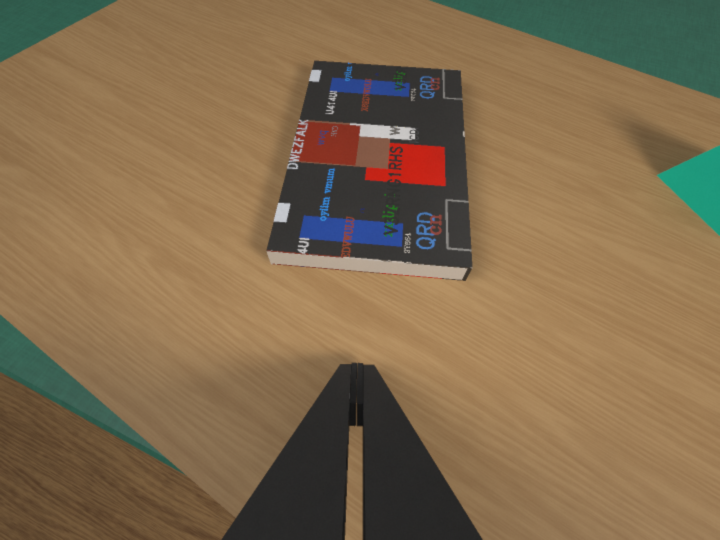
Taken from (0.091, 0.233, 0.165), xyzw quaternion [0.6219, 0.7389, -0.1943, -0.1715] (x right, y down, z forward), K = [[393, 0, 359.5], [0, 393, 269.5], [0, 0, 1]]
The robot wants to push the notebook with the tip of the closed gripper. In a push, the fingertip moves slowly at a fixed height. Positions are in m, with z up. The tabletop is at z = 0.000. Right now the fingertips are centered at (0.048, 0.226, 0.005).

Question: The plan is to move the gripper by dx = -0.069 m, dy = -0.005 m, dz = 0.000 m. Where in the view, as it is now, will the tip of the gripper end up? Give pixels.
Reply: (371, 234)

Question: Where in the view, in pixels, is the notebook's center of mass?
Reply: (378, 154)

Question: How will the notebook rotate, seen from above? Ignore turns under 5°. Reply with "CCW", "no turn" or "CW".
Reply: no turn
